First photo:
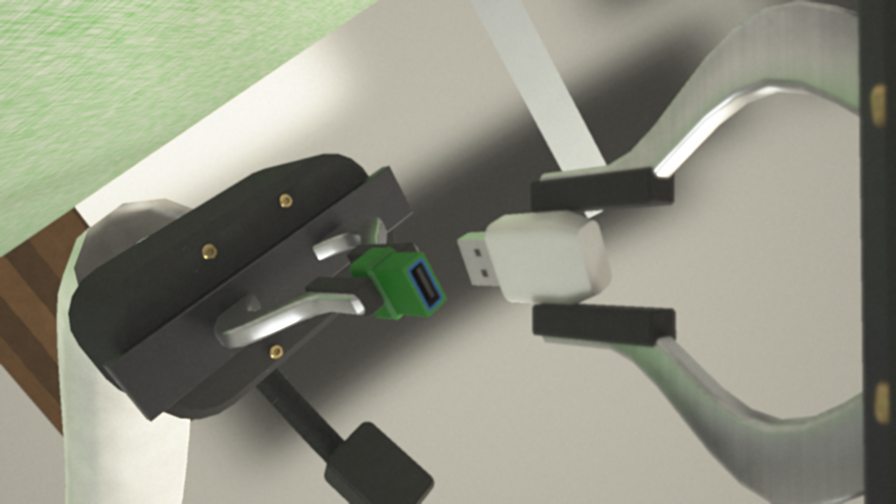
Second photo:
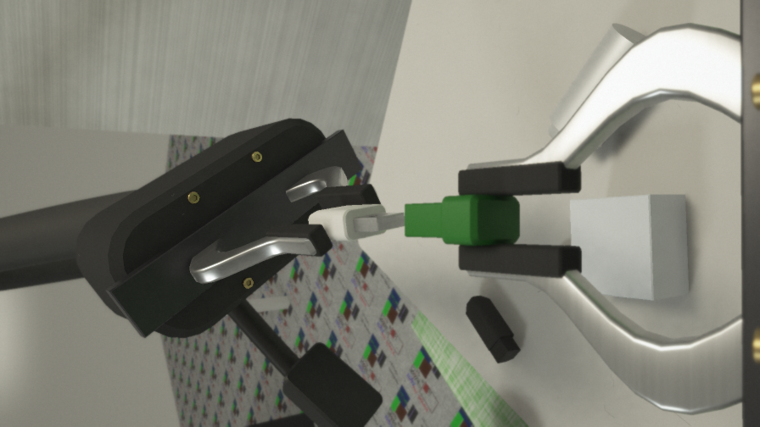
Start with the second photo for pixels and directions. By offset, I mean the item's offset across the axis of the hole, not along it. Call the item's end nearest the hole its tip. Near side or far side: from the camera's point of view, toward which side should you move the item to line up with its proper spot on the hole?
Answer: Near side

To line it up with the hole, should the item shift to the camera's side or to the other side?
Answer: the camera's side

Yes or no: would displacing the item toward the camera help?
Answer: Yes
